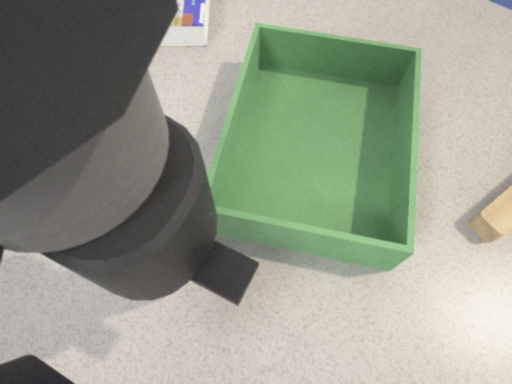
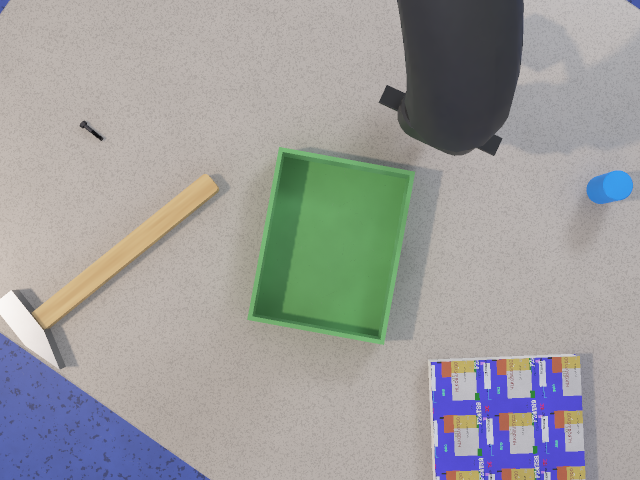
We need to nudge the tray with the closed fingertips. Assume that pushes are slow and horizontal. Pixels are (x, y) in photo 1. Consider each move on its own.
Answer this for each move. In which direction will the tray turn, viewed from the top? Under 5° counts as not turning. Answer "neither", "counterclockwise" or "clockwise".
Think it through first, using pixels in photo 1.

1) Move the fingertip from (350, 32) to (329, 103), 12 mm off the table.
Center of mass: (316, 142)
Looking along the push, its line passes 1 mm left of the center of mass.
That leaves almost no lever to turn it.
Answer: neither

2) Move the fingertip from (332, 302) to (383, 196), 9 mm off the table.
Center of mass: (316, 142)
Looking along the push, its line passes 59 mm right of the center of mass.
Pushing on the right turns it counterclockwise.
Answer: counterclockwise

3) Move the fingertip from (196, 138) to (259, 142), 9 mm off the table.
Center of mass: (316, 142)
The line of the push goes through the center of mass.
That leaves almost no lever to turn it.
Answer: neither

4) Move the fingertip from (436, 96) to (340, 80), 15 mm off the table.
Center of mass: (316, 142)
Looking along the push, its line passes 61 mm right of the center of mass.
Pushing on the right turns it counterclockwise.
Answer: counterclockwise

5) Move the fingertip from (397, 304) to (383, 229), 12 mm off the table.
Center of mass: (316, 142)
Looking along the push, its line passes 39 mm right of the center of mass.
Pushing on the right turns it counterclockwise.
Answer: counterclockwise

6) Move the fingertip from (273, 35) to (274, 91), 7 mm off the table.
Center of mass: (316, 142)
Looking along the push, its line passes 30 mm right of the center of mass.
Pushing on the right turns it counterclockwise.
Answer: counterclockwise
